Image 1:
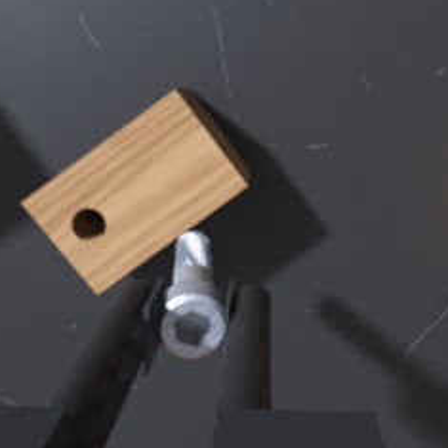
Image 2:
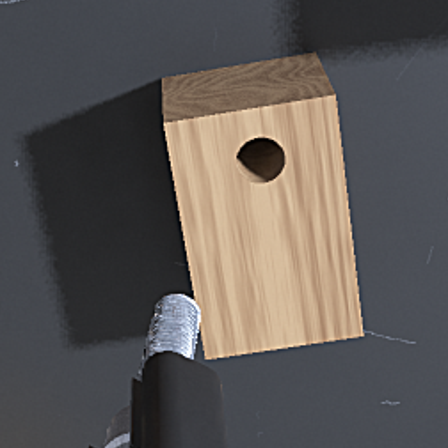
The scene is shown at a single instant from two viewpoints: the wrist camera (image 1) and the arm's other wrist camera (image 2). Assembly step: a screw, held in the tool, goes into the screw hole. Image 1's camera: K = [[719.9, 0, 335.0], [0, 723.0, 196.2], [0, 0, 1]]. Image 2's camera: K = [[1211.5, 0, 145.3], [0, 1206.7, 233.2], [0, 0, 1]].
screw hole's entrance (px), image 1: [88, 224]
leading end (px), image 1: [193, 247]
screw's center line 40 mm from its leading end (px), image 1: [192, 321]
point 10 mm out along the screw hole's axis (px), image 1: [78, 234]
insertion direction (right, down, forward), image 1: [-0.09, -0.17, 0.98]
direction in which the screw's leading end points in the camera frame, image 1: [-0.18, -0.27, 0.95]
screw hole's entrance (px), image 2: [260, 160]
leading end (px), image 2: [177, 313]
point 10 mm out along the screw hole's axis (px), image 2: [266, 182]
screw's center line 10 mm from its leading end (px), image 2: [170, 344]
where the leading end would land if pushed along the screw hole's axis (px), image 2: [175, 279]
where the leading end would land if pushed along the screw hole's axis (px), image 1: [198, 234]
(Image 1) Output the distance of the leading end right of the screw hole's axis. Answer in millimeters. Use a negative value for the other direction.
26.5
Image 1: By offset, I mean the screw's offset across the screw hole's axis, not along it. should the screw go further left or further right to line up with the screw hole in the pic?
further left
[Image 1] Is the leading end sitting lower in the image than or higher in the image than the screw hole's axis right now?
lower
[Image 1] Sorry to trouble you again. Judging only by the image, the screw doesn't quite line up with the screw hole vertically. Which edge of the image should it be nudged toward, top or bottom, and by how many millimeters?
Top, 3.0 mm
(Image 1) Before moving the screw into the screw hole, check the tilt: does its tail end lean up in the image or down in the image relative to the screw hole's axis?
down
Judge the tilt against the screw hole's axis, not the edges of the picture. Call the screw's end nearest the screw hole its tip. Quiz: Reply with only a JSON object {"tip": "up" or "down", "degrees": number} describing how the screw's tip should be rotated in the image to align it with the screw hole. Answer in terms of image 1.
{"tip": "down", "degrees": 6}
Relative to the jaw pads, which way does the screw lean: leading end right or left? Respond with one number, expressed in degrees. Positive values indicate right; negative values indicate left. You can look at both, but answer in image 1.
-6
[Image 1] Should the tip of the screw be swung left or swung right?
It should be swung right.
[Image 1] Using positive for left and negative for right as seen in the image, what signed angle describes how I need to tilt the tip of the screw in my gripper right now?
-6°
